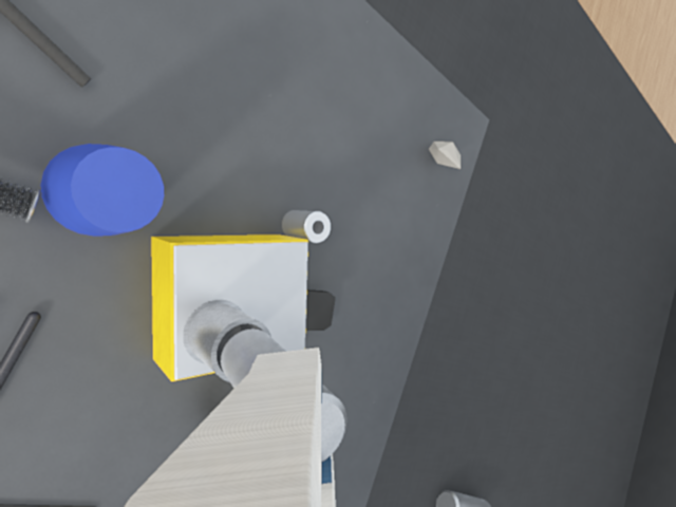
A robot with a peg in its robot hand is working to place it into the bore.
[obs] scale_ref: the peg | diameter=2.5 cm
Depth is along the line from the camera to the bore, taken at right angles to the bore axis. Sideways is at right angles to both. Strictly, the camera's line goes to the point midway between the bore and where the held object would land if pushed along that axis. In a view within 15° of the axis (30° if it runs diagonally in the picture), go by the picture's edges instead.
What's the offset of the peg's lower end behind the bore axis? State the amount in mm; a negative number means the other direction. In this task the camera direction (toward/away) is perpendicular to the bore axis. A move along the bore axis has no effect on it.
0.7
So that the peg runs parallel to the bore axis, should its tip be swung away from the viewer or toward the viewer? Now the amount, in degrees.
4 degrees toward
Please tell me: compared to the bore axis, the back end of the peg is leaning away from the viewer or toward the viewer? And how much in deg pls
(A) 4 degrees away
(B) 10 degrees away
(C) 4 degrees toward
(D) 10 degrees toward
C
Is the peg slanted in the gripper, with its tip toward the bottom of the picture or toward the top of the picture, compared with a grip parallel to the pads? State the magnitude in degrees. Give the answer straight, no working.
1 degree up
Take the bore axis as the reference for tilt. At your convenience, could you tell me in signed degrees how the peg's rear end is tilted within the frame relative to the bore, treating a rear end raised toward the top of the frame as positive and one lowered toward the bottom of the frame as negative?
-6°
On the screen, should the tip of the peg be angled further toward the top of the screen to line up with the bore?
No
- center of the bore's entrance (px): [243, 350]
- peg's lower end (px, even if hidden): [247, 354]
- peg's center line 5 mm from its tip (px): [251, 358]
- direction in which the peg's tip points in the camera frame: [-0.48, -0.16, 0.86]
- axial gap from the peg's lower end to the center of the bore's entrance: 4.2 mm
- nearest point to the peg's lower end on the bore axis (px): [247, 353]
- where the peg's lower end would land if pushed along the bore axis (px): [243, 352]
